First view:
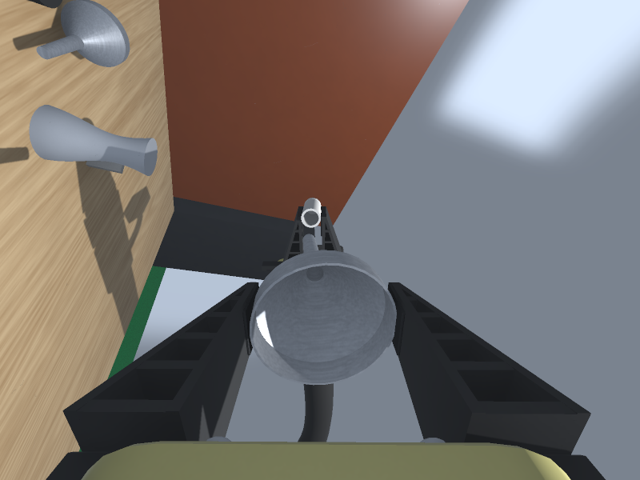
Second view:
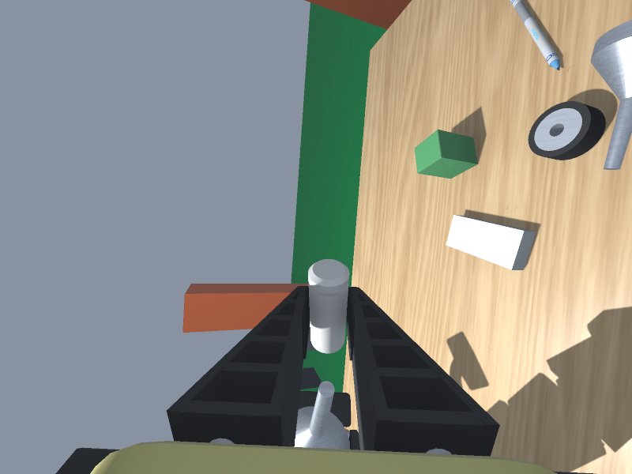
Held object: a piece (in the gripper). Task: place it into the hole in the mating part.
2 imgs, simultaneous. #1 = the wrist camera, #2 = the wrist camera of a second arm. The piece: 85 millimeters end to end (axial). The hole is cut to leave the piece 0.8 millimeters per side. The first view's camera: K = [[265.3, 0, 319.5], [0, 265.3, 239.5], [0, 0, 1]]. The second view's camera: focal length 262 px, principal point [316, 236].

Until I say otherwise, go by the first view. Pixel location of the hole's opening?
[311, 218]

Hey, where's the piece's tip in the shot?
[309, 239]

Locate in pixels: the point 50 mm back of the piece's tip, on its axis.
[315, 278]

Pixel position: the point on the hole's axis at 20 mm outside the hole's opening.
[309, 226]

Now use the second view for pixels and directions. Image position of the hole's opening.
[327, 338]

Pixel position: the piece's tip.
[326, 388]

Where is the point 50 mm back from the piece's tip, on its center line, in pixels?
[317, 431]

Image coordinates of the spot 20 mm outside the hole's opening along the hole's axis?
[327, 364]

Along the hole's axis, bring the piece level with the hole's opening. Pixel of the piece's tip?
[327, 346]

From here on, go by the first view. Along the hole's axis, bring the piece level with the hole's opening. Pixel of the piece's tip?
[311, 223]

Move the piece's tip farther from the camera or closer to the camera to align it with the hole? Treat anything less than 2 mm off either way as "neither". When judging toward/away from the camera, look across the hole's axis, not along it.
Closer

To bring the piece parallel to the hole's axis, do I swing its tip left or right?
Right

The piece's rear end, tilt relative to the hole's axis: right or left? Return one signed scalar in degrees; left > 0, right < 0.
-6.1

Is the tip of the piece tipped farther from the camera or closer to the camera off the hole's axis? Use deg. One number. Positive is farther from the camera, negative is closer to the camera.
1.2

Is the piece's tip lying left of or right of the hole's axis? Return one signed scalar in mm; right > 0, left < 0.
0.6
